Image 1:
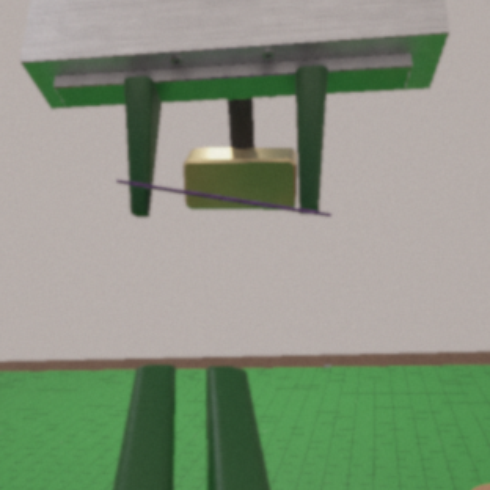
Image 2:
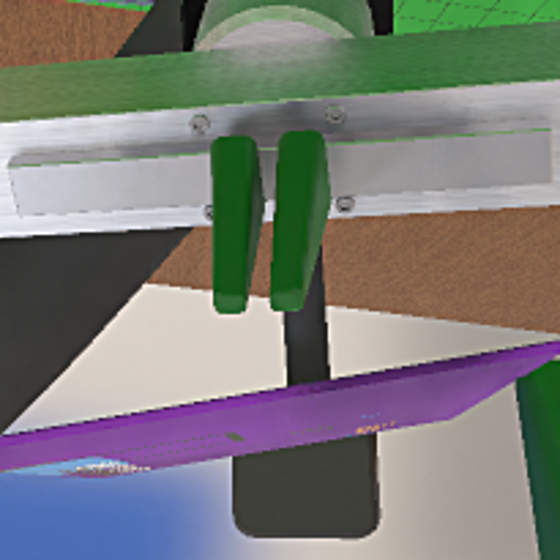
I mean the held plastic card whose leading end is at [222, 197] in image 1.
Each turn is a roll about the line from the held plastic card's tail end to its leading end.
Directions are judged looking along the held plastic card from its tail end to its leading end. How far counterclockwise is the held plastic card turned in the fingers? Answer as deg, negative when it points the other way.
10

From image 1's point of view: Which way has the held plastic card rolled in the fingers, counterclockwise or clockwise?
Clockwise

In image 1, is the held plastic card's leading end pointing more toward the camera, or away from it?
Toward

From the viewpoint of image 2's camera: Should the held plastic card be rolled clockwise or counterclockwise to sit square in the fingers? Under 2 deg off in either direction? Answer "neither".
Clockwise
